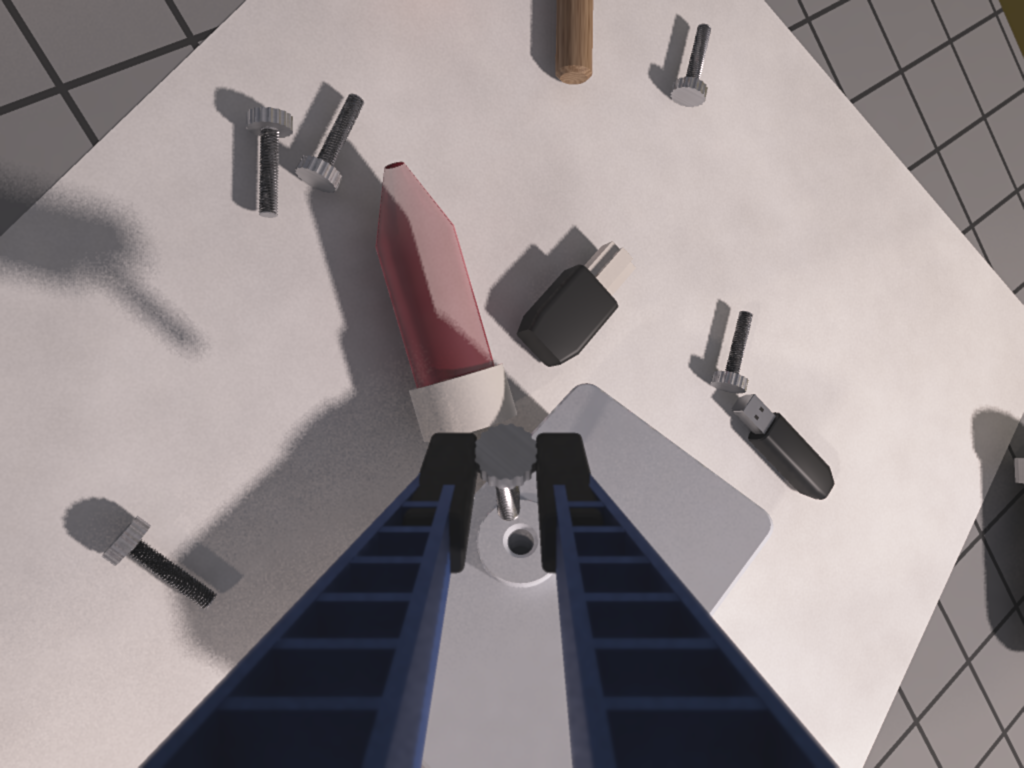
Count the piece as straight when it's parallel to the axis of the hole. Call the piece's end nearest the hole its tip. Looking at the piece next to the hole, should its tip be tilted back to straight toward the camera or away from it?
Its tip should be tilted back away from the camera.

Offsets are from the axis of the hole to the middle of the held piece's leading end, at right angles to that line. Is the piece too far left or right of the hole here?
left

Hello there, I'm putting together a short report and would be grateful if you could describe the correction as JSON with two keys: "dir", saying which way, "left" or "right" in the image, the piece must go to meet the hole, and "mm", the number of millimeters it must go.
{"dir": "right", "mm": 2.6}

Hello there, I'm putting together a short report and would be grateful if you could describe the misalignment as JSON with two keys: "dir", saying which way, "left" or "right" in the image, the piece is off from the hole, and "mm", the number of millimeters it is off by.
{"dir": "left", "mm": 2.6}
